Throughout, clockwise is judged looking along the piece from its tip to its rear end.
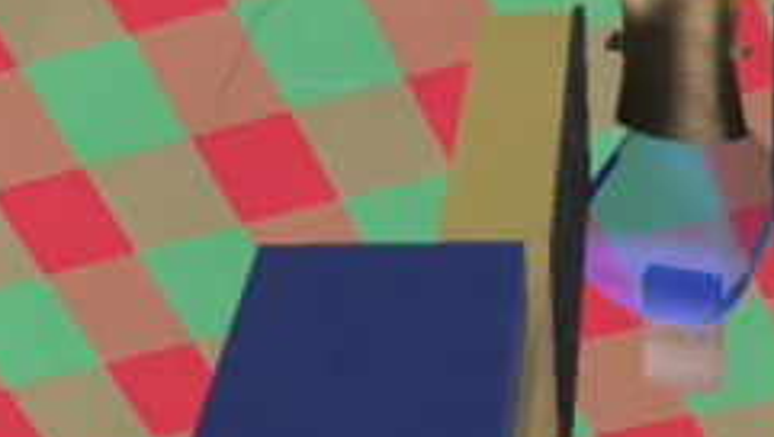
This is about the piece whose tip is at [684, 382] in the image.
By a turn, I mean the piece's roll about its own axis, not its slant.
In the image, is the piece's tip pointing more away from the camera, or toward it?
away
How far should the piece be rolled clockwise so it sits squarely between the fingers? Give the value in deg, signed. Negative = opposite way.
18
